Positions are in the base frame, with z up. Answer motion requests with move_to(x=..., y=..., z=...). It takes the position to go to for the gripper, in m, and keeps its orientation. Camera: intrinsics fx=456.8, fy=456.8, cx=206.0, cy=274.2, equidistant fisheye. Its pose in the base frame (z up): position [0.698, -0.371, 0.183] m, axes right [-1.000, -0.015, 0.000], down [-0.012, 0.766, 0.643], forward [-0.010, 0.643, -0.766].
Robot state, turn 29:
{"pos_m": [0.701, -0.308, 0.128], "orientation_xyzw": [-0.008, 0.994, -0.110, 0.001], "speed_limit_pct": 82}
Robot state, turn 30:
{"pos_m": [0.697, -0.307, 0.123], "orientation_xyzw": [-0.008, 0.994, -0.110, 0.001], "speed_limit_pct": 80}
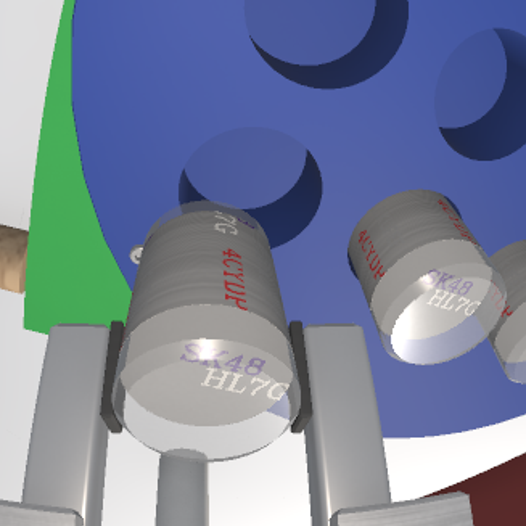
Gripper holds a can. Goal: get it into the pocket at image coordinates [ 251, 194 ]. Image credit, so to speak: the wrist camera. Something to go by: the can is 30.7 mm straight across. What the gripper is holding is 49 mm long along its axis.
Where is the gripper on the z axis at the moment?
0.123 m
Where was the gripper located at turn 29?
[0.701, -0.308, 0.128]
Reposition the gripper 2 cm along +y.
move_to(x=0.697, y=-0.287, z=0.123)
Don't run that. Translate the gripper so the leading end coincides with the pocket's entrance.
move_to(x=0.687, y=-0.323, z=0.122)
